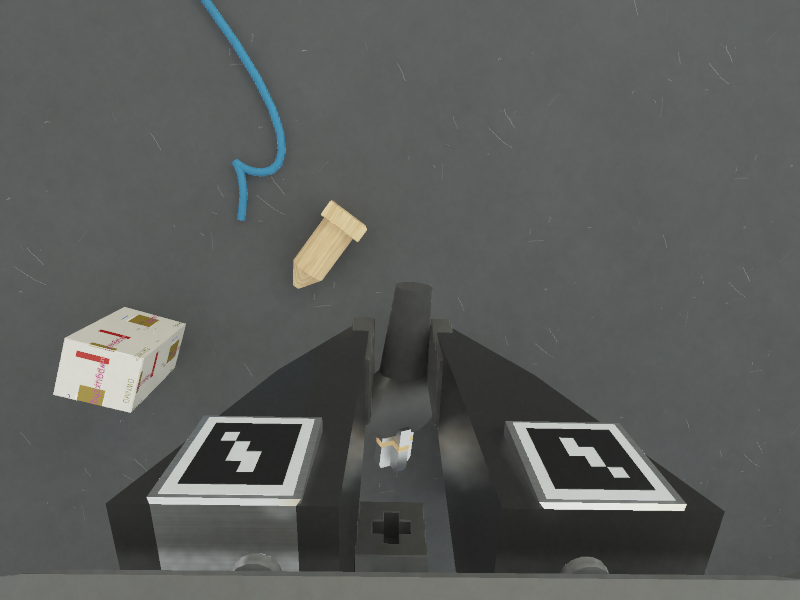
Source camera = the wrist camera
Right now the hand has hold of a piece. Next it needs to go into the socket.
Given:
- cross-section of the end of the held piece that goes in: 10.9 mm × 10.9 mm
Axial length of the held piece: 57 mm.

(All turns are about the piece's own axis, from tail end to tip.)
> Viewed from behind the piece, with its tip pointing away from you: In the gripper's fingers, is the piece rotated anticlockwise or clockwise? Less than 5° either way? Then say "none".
anticlockwise
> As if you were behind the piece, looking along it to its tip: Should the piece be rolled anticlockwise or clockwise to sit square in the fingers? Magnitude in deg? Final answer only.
clockwise, 29°
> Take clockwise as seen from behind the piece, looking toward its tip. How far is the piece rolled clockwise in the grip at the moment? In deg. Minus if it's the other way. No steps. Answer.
-29
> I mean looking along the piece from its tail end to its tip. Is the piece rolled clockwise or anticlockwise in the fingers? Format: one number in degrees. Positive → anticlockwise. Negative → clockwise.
29
